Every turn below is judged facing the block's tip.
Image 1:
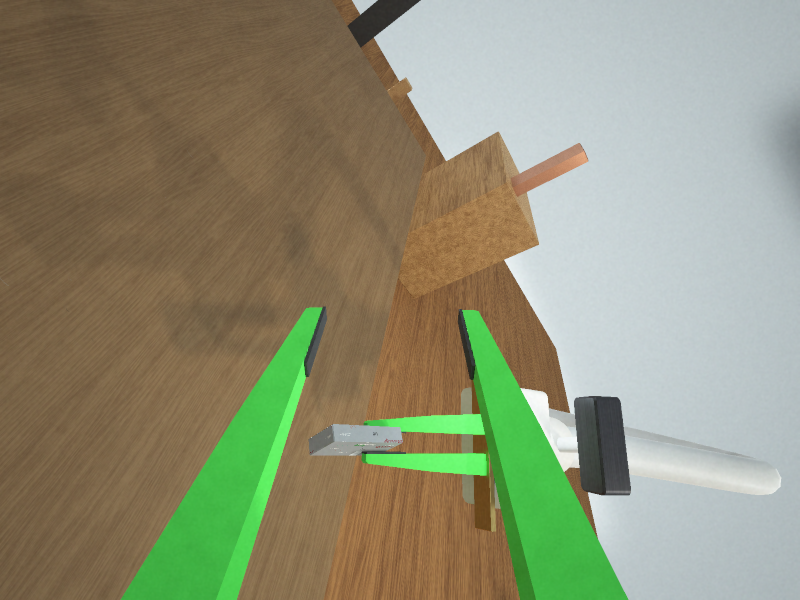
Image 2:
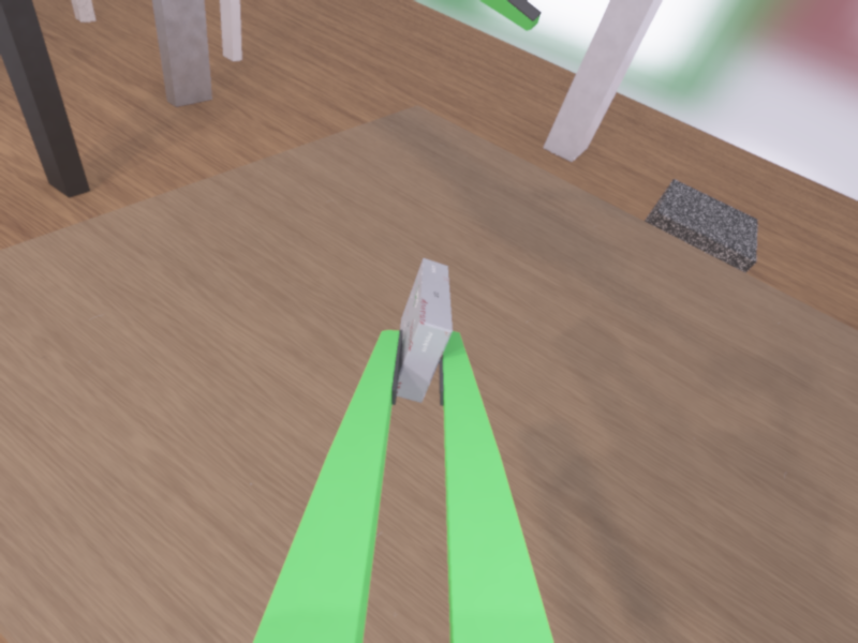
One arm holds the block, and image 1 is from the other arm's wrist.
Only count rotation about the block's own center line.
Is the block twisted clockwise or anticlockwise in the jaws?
anticlockwise
